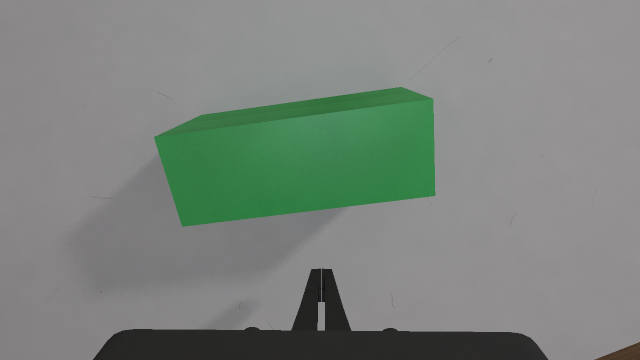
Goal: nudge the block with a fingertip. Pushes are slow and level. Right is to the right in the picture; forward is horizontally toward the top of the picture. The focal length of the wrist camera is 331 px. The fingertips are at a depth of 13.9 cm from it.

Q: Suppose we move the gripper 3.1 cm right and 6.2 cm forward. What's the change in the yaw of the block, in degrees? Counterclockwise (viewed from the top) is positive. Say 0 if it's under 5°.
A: 25
